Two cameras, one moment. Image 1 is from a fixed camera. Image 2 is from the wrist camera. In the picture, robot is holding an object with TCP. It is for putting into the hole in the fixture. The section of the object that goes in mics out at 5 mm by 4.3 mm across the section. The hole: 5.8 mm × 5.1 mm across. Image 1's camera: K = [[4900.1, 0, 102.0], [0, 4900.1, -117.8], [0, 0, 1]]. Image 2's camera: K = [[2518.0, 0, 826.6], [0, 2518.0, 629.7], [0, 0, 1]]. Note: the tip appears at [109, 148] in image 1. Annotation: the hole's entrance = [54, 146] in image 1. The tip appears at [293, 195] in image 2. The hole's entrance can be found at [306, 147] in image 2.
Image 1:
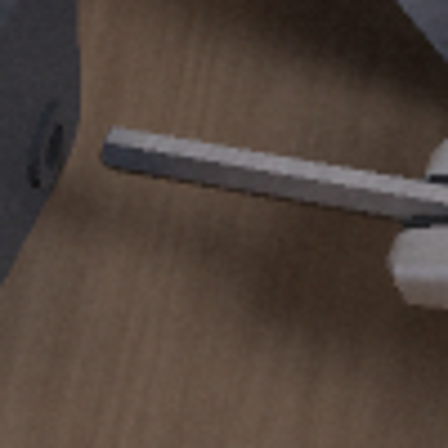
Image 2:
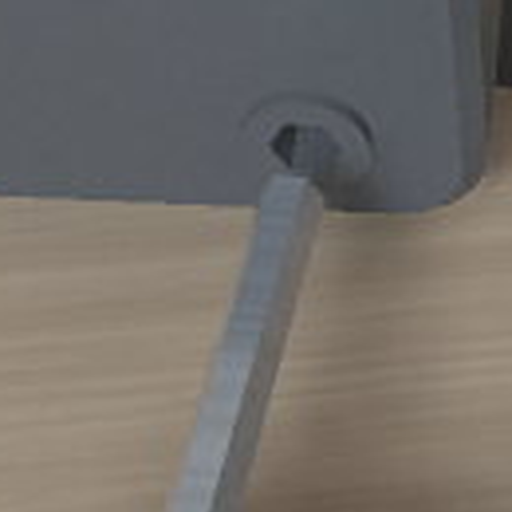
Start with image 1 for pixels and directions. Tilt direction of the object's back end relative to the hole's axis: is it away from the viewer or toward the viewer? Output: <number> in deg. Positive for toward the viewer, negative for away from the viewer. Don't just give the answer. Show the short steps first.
If it were straight, the object would be seen about 75° from end-on
It's seen about 66° from end-on
Its back end leans 75 - 66 = 9° toward the viewer, so its tip points away from the viewer
Answer: +9
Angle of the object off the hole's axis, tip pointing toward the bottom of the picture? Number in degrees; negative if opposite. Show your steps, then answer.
Tip at [109, 148]
30 mm back along its center line: [359, 193]
If it were straight, that would be at [367, 207]
The difference has a component of 12.6 px toward the top of the picture
At about 9.23 px/mm, that's 12.6 / 9.23 = 1.4 mm
Its back end leans asin(1.4 / 30) = 3° that way, so its tip points toward the bottom of the picture
Answer: +3
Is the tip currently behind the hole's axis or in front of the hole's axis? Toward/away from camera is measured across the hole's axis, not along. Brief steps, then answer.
Image 1: tip at [109, 148], hole at [54, 146]
Image 2: tip at [293, 195], hole at [306, 147]
Let g be the gap along the axis, d the offset away from image 1's camera, and s the offset downward in image 1
s ≈ -1.2 mm
In image 1 it looks 5.9 mm out along the axis: 0.96 g + 0.28 d = 5.9
In image 2 it looks -0.4 mm across the axis (right is positive): 0.83 d - 0.56 s = -0.4
Solving: g = 6.5 mm, d = -1.3 mm
Answer: In front
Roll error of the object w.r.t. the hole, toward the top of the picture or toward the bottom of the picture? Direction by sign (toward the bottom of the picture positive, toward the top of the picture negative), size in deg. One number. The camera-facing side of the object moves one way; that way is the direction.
+2
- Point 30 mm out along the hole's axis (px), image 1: [311, 206]
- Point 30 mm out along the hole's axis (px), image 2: [259, 460]
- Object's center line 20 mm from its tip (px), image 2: [239, 381]
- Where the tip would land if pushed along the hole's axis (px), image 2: [303, 132]
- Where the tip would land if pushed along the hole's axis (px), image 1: [53, 135]
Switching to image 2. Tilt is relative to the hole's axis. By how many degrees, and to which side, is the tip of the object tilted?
5° to the right
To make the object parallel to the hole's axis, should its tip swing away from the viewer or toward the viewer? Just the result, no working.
Toward
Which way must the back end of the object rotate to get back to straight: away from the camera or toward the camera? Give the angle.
Away from the camera, 7°
